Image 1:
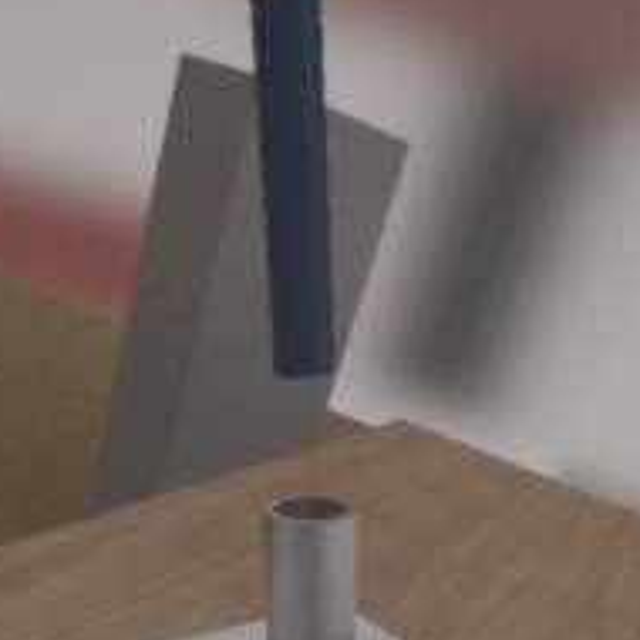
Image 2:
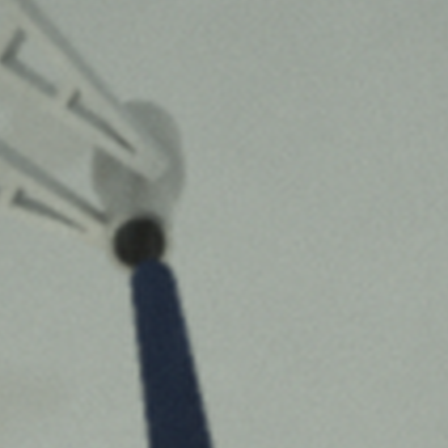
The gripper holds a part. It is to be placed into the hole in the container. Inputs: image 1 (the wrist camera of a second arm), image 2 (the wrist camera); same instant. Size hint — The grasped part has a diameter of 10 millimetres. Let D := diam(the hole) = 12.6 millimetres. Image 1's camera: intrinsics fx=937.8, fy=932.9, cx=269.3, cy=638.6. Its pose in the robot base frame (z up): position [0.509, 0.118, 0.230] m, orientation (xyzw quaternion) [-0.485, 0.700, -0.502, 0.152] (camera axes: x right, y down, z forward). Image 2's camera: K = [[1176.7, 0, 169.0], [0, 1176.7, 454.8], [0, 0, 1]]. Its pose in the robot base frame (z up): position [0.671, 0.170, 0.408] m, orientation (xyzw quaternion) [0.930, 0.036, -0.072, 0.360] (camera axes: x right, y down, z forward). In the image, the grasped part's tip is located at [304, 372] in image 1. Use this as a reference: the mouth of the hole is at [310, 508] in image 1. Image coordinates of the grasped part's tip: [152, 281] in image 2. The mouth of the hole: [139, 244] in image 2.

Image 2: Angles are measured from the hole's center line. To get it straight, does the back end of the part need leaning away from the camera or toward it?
Away from the camera
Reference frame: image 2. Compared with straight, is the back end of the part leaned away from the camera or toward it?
Toward the camera
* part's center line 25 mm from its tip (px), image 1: [296, 204]
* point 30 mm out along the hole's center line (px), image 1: [310, 325]
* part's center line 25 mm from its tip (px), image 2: [159, 322]
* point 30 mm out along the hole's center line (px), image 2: [139, 291]
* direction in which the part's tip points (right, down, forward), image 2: [-0.07, -0.45, 0.89]
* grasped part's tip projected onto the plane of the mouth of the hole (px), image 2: [151, 247]
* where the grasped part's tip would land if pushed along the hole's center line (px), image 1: [304, 503]
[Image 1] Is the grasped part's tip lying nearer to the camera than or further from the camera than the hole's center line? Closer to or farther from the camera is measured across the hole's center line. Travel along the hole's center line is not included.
further
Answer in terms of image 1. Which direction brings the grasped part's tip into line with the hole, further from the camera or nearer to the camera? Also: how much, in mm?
2.8 mm nearer
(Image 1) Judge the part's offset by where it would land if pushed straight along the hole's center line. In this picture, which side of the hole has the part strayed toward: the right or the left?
It has strayed toward the left.
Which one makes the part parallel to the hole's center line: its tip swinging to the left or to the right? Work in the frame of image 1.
left
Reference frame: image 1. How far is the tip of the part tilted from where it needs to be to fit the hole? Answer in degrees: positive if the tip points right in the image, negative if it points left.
+3°
